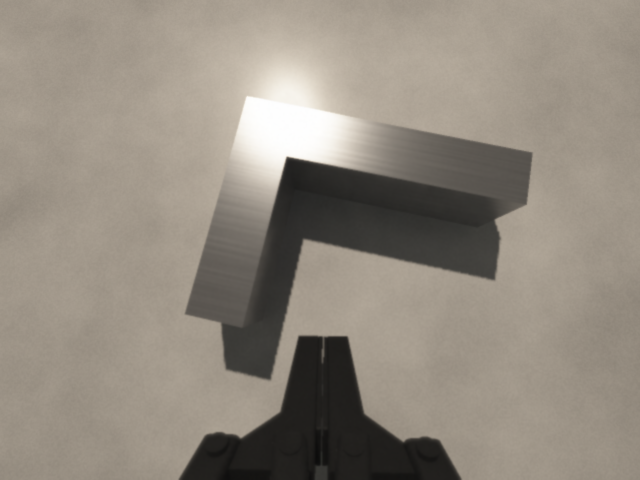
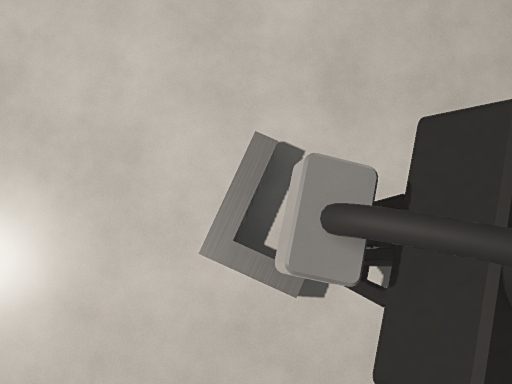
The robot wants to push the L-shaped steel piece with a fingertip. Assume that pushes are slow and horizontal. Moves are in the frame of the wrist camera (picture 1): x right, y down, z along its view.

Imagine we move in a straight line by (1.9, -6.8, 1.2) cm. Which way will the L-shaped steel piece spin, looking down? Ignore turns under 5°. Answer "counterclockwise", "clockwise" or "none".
counterclockwise

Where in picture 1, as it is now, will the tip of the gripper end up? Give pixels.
(374, 154)
